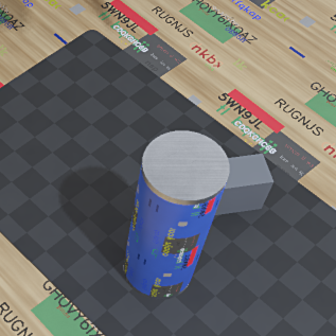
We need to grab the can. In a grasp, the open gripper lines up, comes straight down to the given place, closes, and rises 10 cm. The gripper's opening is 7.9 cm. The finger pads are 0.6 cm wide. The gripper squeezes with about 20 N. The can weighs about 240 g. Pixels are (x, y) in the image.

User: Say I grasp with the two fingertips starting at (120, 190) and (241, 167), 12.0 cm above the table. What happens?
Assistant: It's held firmly, and lifts cleanly.
